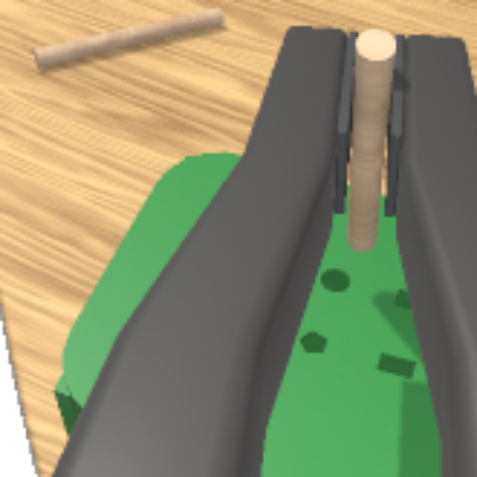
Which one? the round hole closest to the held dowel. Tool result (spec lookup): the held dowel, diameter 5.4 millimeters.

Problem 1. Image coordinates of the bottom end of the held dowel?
(361, 238)

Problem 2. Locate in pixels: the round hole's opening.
(335, 280)

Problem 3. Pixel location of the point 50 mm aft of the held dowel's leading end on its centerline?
(373, 82)

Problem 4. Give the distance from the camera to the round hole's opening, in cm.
18.0 cm

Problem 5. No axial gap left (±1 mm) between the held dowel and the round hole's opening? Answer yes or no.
no

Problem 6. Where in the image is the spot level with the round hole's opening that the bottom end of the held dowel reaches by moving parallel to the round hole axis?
(354, 279)

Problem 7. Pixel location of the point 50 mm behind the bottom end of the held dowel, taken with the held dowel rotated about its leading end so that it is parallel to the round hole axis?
(402, 24)

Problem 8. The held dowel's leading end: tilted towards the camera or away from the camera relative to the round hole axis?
away

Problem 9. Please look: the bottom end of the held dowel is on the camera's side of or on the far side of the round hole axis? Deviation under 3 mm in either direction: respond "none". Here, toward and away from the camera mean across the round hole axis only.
none

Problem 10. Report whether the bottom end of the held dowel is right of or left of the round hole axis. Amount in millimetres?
right, 3 mm

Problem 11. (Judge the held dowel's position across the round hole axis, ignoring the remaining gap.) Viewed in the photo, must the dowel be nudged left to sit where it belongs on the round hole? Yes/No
Yes

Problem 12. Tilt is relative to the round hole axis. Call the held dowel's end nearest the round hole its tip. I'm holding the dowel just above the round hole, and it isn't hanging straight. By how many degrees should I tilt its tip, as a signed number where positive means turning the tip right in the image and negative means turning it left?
-3°

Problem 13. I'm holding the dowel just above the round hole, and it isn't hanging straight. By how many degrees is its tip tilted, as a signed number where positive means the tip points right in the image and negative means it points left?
3°
